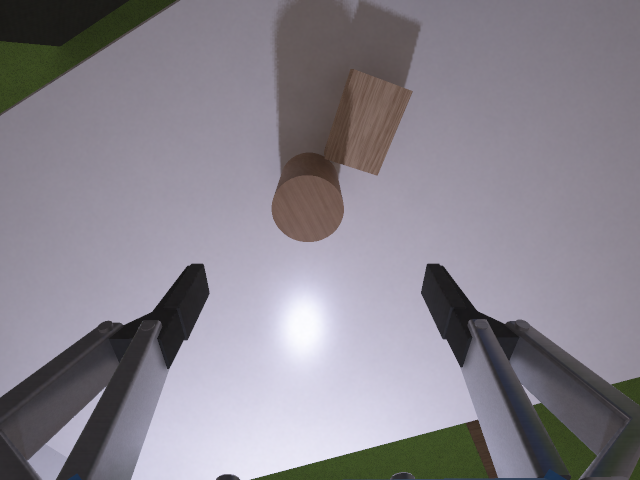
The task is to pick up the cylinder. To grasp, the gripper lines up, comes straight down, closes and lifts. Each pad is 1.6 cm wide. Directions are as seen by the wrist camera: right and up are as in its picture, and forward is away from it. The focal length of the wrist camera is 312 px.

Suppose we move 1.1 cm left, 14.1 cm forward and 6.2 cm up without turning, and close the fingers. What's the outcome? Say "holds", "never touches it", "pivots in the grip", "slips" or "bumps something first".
holds
